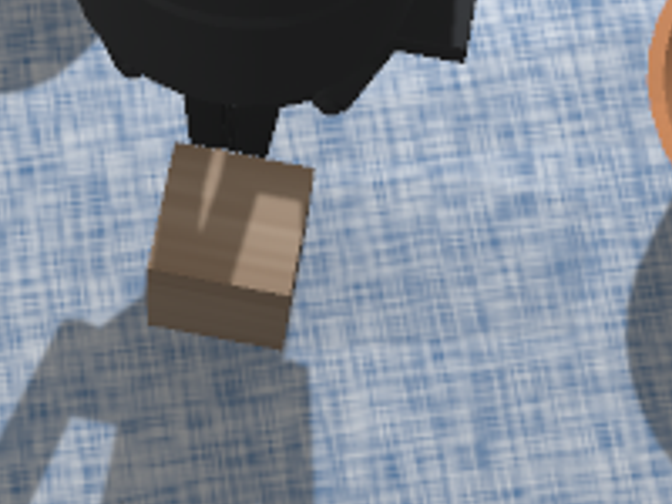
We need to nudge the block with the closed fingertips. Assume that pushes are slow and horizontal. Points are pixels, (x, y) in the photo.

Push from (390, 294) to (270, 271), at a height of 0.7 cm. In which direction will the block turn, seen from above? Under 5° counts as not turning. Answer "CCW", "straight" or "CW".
straight
